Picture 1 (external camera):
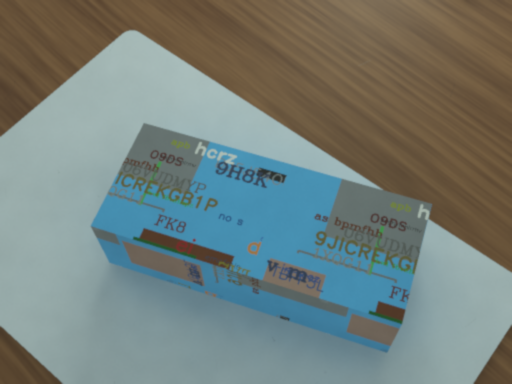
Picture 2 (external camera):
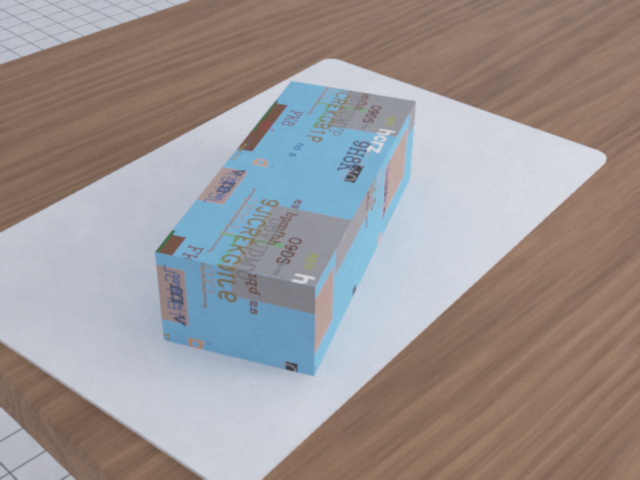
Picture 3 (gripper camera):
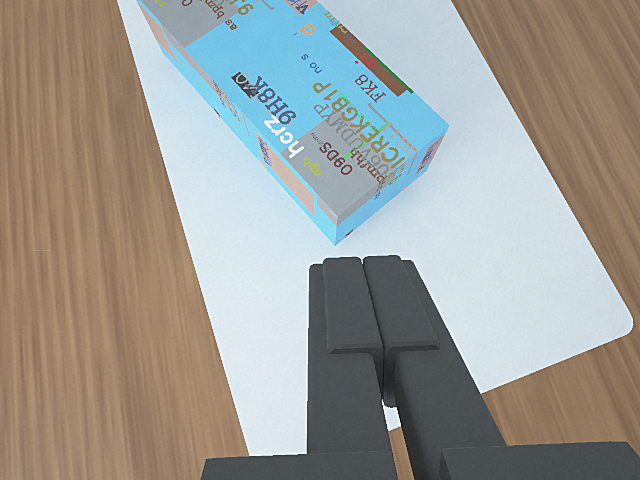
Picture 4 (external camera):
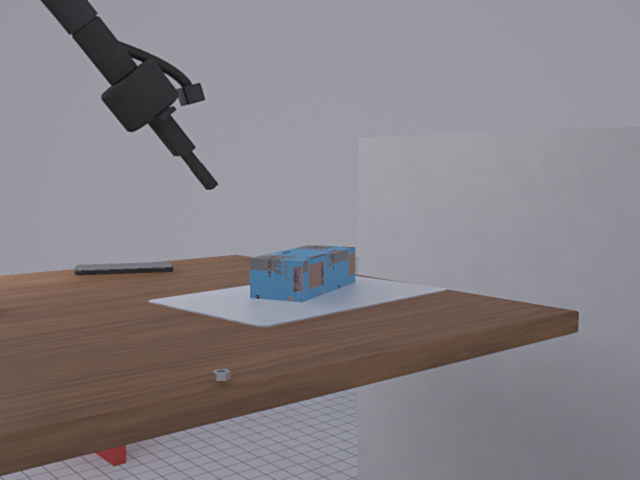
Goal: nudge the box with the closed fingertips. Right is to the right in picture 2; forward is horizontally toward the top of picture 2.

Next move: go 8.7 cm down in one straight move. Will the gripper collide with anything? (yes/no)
no
